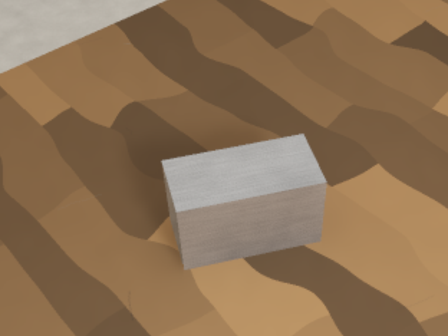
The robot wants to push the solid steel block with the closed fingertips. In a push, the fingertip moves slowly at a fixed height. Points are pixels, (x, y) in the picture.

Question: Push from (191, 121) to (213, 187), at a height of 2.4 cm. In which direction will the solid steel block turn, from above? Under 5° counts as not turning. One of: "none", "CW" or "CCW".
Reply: CCW
